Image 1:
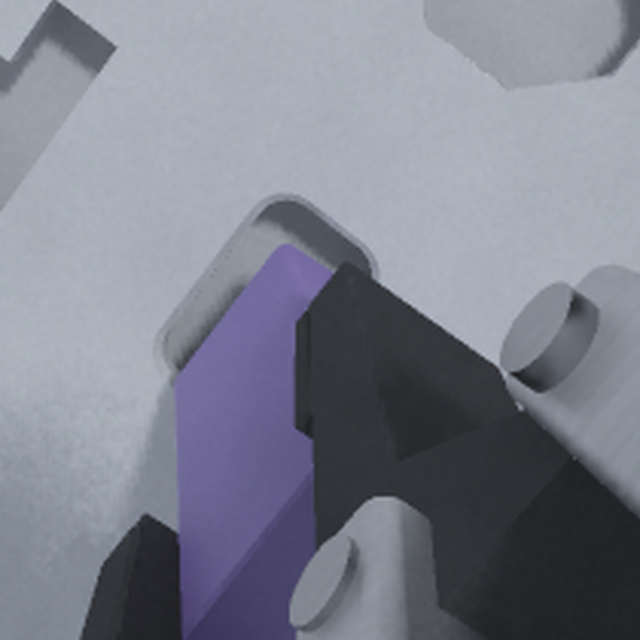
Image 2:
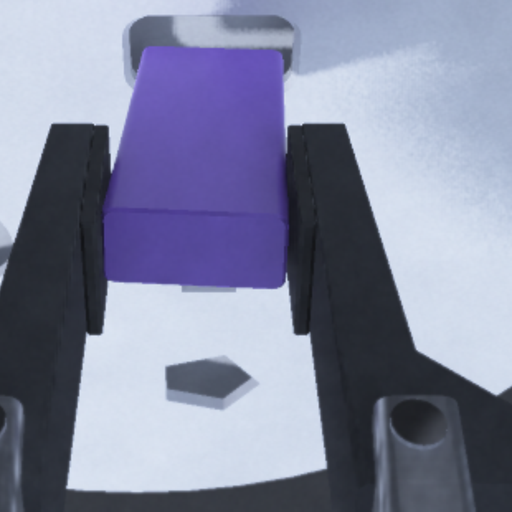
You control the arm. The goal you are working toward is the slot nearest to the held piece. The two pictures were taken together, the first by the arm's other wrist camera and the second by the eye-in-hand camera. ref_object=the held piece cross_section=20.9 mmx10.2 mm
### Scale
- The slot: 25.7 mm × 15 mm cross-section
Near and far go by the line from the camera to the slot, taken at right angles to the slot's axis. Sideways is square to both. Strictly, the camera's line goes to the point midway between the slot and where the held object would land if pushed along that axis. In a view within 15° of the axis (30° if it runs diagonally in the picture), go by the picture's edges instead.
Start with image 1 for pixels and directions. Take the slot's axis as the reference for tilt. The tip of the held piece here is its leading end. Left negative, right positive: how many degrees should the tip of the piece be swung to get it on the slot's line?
16°
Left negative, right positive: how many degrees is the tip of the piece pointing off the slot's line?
-16°
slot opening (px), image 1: [263, 315]
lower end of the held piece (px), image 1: [262, 337]
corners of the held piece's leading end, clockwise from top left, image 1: [282, 237], [357, 288], [243, 433], [168, 386]
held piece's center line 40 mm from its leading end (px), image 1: [306, 549]
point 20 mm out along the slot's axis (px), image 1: [230, 373]
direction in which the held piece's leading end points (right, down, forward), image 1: [-0.11, -0.26, 0.96]
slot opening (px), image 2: [211, 56]
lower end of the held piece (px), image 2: [212, 77]
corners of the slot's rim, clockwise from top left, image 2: [127, 19], [296, 19], [291, 92], [131, 92]
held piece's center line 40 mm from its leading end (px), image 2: [195, 233]
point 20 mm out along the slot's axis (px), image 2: [213, 149]
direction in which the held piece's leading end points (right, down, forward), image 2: [0.06, -0.39, 0.92]
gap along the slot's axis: 0.0061 m
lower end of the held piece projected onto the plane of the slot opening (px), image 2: [211, 51]
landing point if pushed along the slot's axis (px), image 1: [271, 321]
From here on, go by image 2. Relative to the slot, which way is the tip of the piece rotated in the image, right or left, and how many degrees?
Right, 3 degrees
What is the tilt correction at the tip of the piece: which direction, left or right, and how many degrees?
Left, 3°
